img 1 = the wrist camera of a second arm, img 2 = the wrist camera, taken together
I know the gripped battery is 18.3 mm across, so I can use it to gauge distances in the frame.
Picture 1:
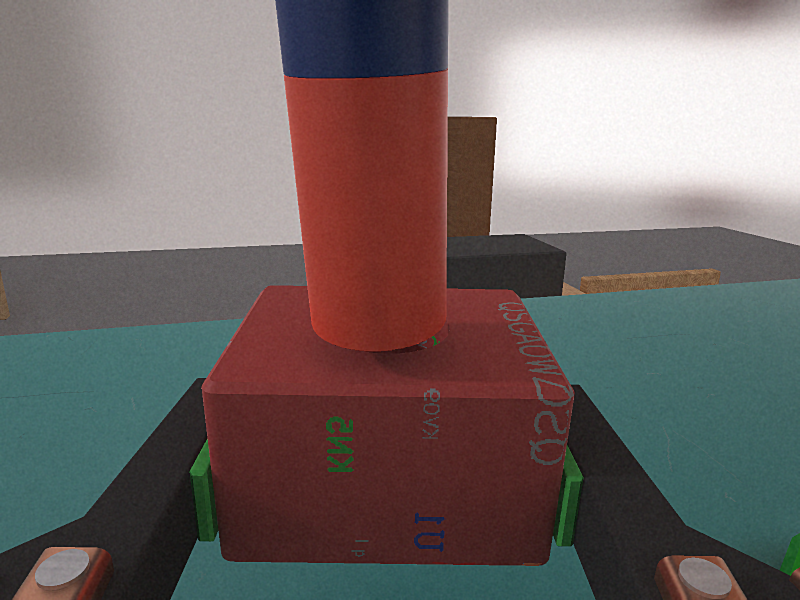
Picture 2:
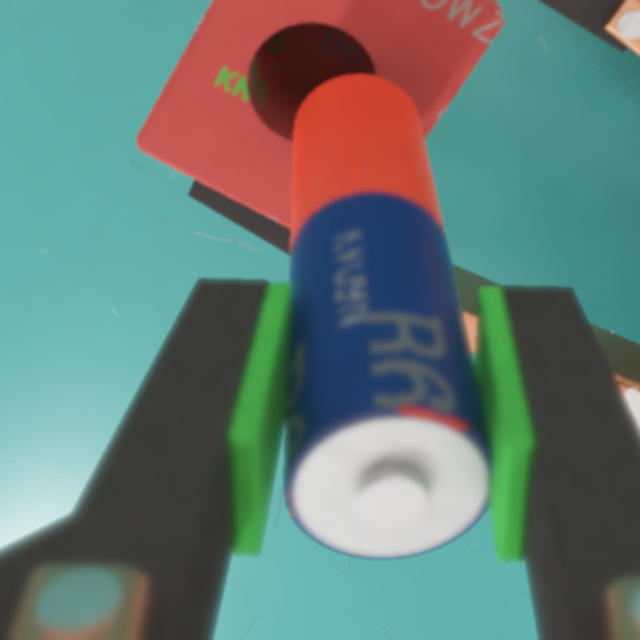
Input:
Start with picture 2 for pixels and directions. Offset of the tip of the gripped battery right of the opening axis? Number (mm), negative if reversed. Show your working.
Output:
Tip at (357, 130), opening at (312, 85)
Gap along the axis ≈ 4.7 mm
Pushed straight in, it lands at (357, 118)
Its miss has a component of 47.4 px right
Scale that way ≈ 6.77 px/mm
Offset = 47.4 / 6.77 = 7.0 mm
Answer: +7.0
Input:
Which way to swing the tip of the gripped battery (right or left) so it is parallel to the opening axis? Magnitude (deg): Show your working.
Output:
Tip at (357, 130)
50 mm back along its center line: (380, 368)
If it were straight, that would be at (355, 331)
The difference has a component of 28.4 px right
At about 10.24 px/mm, that's 28.4 / 10.24 = 2.8 mm
Its tail end leans asin(2.8 / 50) = 3° that way, so its tip points left
Answer: Right, 3°
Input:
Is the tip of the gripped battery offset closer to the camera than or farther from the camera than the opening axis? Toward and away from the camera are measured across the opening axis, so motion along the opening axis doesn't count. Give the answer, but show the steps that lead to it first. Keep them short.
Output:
Picture 2: tip at (357, 130), opening at (312, 85)
Picture 1: tip at (379, 318), opening at (387, 325)
Let g be the gap along the axis, d the offset away from picture 2's camera, and s the offset to the right in picture 2
s ≈ 7.0 mm
In picture 2 it looks 5.6 mm out along the axis: 0.35 g + 0.94 d - 0.07 s = 5.6
In picture 1 it looks 1.0 mm out along the axis: 0.92 g - 0.18 d - 0.36 s = 1.0
Solving: g = 4.7 mm, d = 4.7 mm
Answer: Farther
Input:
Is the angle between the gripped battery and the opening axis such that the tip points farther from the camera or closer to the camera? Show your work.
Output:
Tip at (357, 130)
50 mm back along its center line: (380, 368)
If it were straight, that would be at (355, 331)
The difference has a component of 37.5 px farther from the camera
At about 8.54 px/mm, that's 37.5 / 8.54 = 4.4 mm
Its tail end leans asin(4.4 / 50) = 5° that way, so its tip points closer to the camera
Answer: Closer
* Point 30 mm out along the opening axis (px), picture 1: (390, 120)
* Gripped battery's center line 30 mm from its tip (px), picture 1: (366, 84)
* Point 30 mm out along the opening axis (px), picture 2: (300, 172)
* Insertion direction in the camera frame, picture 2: [-0.03, -0.39, 0.92]
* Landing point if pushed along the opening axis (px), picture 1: (378, 349)
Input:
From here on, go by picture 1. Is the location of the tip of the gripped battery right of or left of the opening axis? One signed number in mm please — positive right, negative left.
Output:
-1.2
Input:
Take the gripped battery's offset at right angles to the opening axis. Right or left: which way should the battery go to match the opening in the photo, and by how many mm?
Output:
Right, 1.2 mm
